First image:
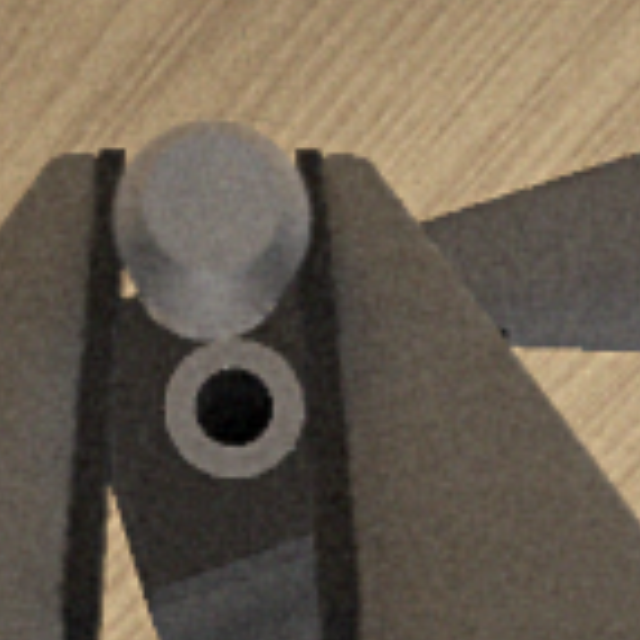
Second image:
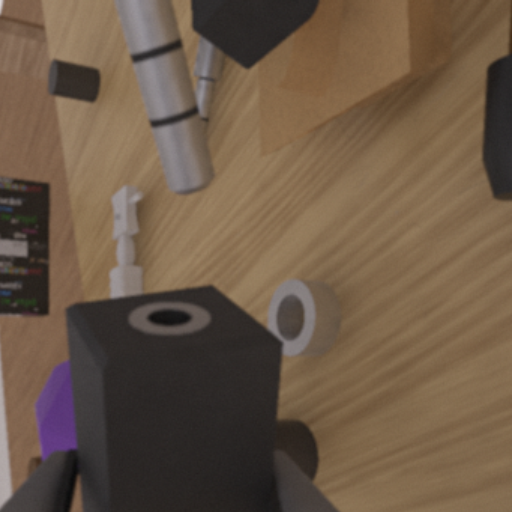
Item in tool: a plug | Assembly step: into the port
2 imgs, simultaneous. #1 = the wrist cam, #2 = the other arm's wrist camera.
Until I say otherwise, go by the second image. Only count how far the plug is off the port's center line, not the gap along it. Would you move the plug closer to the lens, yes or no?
Yes

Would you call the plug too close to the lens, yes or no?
No

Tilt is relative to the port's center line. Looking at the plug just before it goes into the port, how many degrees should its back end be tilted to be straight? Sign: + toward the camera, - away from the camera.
-4°

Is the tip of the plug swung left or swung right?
It's swung right.

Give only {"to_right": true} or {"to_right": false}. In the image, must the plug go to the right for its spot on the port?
{"to_right": false}

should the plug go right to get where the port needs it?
no
